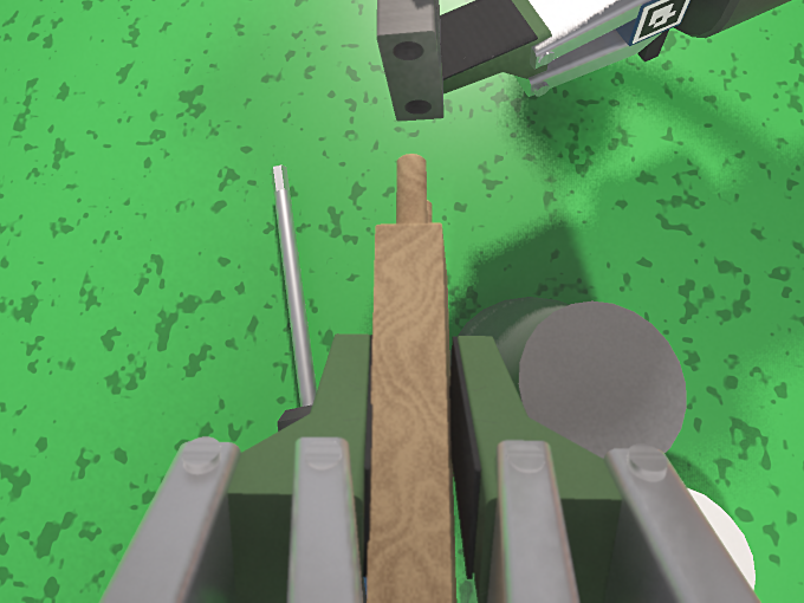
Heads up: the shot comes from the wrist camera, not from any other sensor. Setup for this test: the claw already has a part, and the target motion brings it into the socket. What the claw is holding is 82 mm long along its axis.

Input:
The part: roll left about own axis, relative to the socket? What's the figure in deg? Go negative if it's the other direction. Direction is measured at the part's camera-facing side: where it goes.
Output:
-1
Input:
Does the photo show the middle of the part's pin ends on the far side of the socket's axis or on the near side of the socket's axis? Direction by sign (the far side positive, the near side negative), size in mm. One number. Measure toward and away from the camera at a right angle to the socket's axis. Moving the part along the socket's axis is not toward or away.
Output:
-2
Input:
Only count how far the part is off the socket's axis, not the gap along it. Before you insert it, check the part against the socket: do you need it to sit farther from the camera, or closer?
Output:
Farther
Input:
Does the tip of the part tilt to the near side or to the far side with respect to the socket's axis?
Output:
Near side
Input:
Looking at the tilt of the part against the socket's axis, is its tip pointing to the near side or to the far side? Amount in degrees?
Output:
Near side, 2°
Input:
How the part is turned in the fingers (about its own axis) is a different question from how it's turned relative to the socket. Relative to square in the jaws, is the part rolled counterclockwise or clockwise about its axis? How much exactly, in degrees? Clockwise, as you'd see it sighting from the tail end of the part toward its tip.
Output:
Counterclockwise, 7°
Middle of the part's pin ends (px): [415, 182]
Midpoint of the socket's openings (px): [413, 81]
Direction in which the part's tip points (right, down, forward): [0.01, -0.91, 0.42]
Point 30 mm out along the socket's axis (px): [415, 205]
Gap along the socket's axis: 26 mm
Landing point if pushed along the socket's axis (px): [413, 74]
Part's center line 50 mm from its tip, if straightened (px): [420, 461]
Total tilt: 2°
